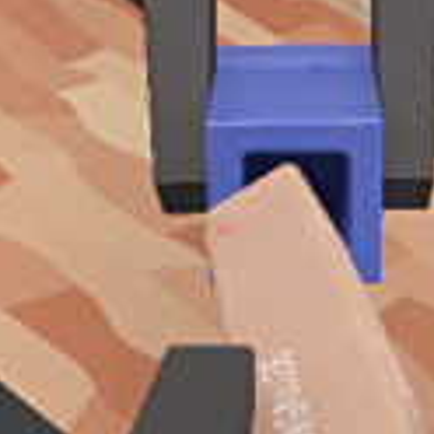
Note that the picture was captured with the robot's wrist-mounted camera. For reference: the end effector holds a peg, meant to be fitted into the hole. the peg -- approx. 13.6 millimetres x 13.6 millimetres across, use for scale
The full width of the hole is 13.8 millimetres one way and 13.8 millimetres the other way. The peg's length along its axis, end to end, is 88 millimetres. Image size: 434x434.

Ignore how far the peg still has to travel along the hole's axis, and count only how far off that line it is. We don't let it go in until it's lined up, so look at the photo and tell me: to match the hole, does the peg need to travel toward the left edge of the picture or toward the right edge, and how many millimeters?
Toward the right edge, 2.7 mm
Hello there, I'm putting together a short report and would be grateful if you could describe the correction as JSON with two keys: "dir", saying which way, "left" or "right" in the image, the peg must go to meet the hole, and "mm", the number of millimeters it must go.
{"dir": "right", "mm": 2.7}
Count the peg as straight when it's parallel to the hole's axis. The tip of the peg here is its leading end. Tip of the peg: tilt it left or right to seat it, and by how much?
Right by 6°
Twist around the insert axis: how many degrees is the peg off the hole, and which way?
29°, counterclockwise
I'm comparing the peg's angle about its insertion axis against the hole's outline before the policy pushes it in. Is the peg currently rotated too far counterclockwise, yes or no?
Yes.
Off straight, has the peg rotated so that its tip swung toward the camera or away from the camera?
Away from the camera
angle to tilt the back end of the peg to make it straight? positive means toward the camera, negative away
-4°
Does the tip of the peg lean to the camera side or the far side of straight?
It leans to the far side, by 4°.
